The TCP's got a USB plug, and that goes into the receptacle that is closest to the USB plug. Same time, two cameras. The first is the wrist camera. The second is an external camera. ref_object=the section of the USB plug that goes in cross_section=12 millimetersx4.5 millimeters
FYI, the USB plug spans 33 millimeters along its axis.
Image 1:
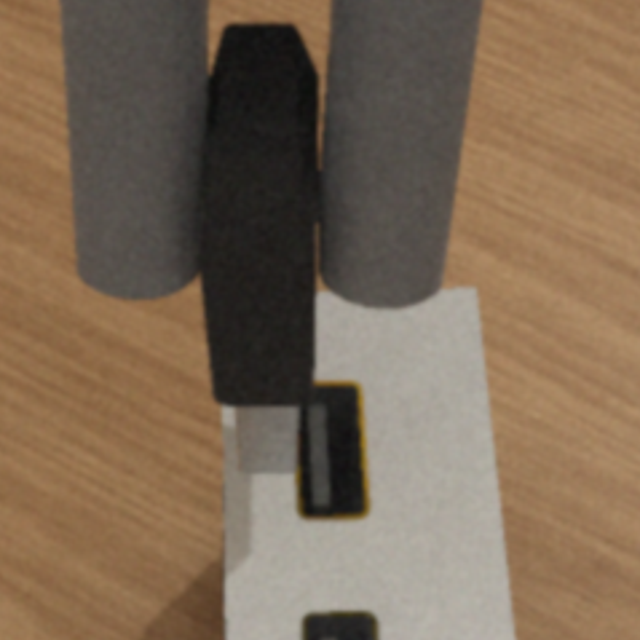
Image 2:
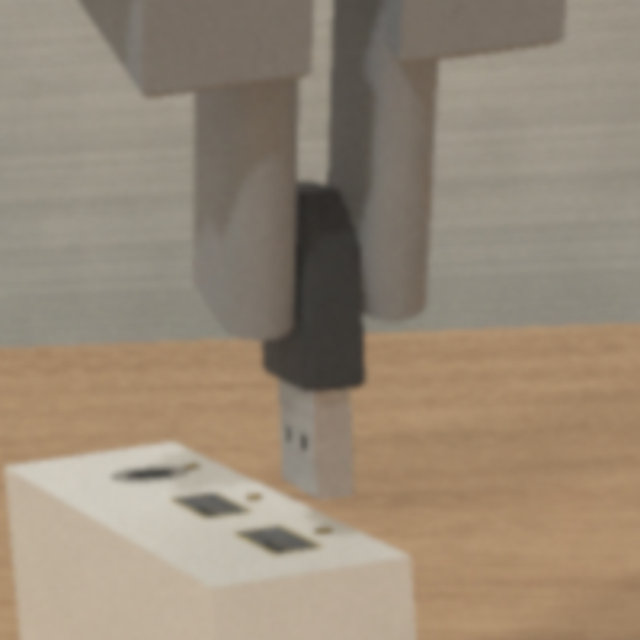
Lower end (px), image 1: [270, 410]
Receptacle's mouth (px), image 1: [330, 448]
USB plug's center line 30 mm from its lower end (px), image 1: [259, 128]
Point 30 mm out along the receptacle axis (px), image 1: [354, 195]
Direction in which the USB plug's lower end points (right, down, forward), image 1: [0.05, 0.42, 0.91]
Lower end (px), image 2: [318, 487]
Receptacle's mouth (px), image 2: [277, 540]
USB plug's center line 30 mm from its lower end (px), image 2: [306, 215]
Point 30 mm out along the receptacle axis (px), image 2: [256, 269]
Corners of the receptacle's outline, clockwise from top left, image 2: [234, 532], [278, 526], [321, 547], [275, 554]
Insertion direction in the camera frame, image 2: [0.09, 0.98, 0.16]
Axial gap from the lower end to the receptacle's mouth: 5.2 mm
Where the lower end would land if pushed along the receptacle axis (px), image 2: [321, 534]
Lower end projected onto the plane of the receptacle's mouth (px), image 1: [269, 445]
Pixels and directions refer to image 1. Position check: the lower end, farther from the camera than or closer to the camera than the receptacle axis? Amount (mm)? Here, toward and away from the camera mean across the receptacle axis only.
0.0 mm
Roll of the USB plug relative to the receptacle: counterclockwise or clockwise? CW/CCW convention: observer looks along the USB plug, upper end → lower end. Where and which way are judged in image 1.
Clockwise
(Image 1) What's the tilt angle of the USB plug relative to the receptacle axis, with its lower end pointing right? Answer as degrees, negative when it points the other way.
2
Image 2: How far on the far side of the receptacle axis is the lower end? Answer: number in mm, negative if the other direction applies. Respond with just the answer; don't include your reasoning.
1.3
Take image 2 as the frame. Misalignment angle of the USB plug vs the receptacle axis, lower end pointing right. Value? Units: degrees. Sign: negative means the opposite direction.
-2
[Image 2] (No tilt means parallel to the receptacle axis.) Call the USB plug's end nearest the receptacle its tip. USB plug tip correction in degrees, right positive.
2
